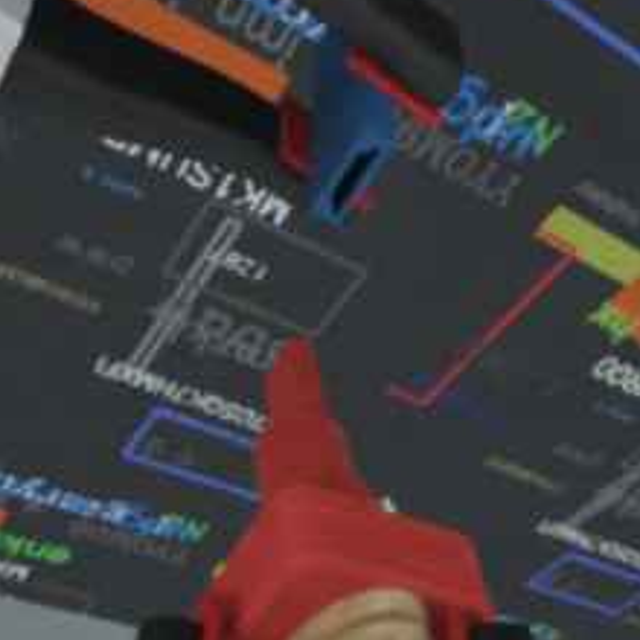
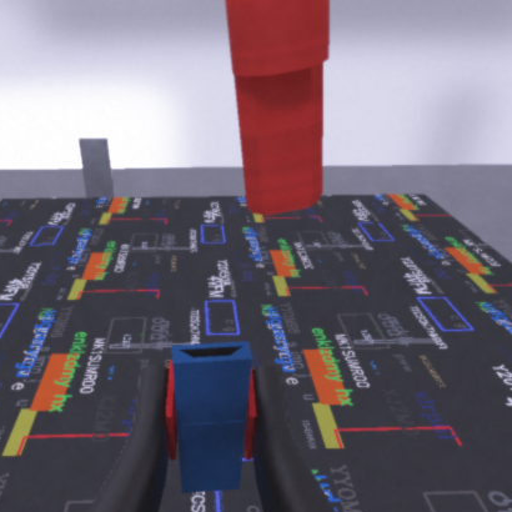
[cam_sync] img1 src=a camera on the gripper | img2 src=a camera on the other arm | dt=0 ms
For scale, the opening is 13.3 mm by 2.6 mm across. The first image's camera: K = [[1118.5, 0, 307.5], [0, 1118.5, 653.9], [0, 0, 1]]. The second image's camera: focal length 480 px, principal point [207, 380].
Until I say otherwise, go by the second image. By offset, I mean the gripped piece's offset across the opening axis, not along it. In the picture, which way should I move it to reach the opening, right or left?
left
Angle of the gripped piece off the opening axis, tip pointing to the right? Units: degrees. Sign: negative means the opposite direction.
9
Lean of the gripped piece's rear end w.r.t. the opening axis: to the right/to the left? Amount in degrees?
9 degrees left
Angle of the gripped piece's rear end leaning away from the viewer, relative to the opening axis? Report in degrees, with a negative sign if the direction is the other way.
5
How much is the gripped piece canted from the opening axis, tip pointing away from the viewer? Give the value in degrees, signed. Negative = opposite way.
-5
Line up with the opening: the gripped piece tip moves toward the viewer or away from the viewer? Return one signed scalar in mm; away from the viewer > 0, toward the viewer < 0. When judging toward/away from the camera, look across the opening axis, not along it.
2.4
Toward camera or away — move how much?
2.4 mm away from the camera.
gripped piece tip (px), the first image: [281, 361]
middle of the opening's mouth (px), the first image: [351, 178]
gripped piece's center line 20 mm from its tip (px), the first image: [301, 457]
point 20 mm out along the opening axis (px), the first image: [350, 262]
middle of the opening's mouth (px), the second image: [211, 352]
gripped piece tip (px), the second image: [286, 209]
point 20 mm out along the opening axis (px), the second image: [212, 268]
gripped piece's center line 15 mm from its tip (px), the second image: [281, 95]
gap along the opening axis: 32.5 mm
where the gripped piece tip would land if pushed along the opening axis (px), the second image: [266, 364]
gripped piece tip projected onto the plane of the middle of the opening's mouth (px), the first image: [290, 219]
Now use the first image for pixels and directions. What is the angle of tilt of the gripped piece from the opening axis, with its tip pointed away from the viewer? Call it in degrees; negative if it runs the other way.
4
